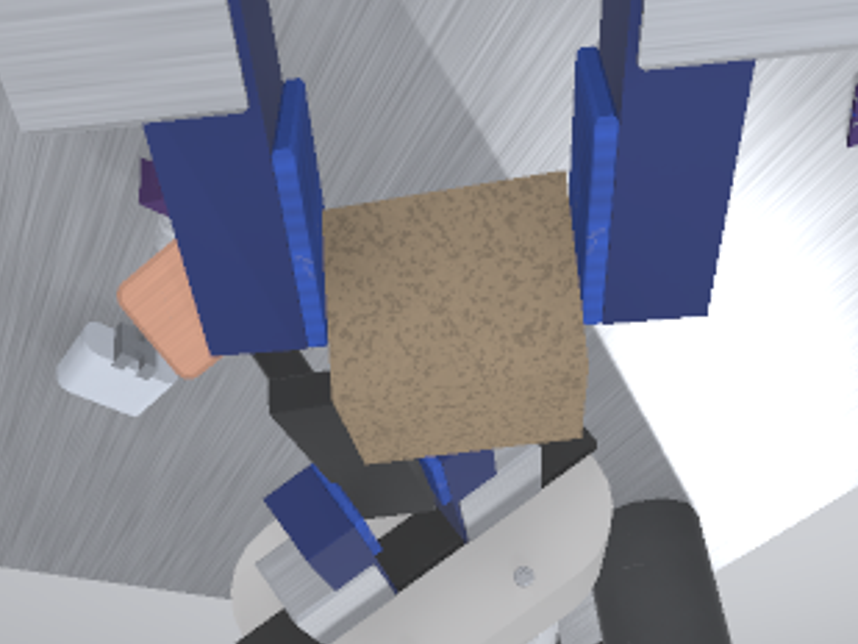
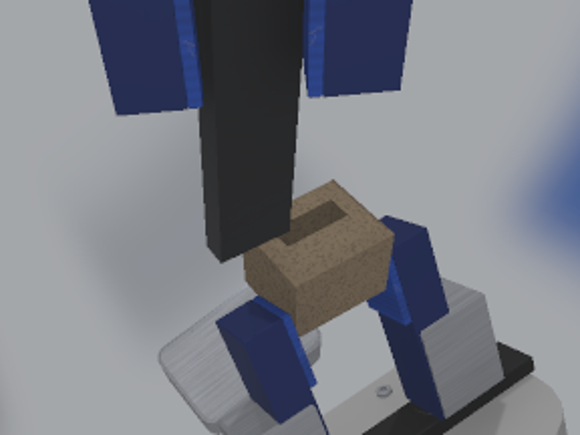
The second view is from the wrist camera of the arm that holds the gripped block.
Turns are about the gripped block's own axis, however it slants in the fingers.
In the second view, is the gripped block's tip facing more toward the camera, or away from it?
away

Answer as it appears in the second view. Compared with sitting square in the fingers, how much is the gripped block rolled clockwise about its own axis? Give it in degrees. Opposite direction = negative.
-31.0

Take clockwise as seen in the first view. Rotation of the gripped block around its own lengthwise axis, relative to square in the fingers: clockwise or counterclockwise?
clockwise

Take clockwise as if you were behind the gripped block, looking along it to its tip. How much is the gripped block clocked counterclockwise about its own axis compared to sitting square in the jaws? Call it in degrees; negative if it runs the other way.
31.0

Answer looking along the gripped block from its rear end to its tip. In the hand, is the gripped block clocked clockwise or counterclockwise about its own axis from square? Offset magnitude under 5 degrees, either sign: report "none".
counterclockwise
